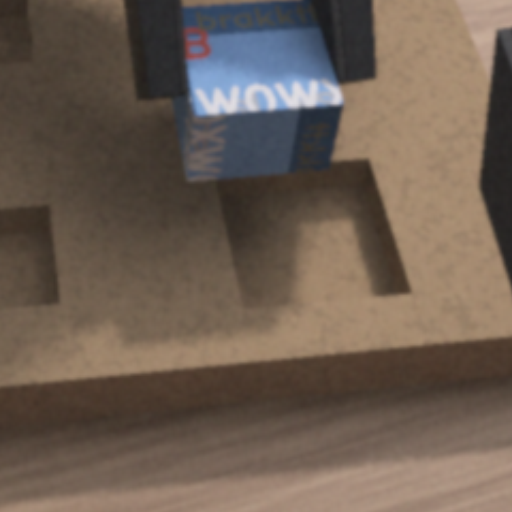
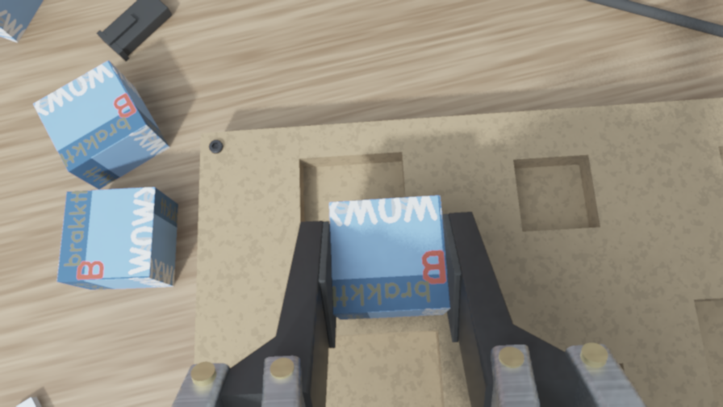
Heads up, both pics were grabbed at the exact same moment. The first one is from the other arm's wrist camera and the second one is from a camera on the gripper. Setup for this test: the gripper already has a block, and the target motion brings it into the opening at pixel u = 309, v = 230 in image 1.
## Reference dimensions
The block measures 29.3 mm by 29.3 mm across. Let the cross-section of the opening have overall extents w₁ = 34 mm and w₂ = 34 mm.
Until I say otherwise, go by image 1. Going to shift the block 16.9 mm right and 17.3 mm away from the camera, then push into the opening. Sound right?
No. That move goes the wrong way. Move the block 16.9 mm right and 17.3 mm towards the camera. Then push it straight in.

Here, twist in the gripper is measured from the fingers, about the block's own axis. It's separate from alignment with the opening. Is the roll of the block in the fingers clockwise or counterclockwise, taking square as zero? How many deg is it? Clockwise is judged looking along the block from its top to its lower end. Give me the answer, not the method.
0 degrees

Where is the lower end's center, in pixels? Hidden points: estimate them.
x=245, y=120

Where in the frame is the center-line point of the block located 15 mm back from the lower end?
x=252, y=72

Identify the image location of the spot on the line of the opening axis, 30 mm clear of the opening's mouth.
x=329, y=137

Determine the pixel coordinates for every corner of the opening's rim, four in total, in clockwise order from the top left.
x=213, y=171, x=369, y=158, x=412, y=293, x=243, y=309

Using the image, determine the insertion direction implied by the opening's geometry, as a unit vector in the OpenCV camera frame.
[-0.02, 0.70, 0.72]

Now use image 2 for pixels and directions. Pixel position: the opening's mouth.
x=352, y=205

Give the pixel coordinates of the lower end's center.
x=388, y=266

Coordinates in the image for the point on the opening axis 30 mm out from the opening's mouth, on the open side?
x=345, y=175

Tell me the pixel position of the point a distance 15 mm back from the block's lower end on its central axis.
x=387, y=257

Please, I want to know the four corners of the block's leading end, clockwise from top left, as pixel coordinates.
x=336, y=220, x=434, y=214, x=443, y=314, x=340, y=320

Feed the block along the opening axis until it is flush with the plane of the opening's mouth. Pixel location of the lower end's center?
x=388, y=271

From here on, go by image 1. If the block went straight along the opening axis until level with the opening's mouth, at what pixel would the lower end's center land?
x=240, y=150
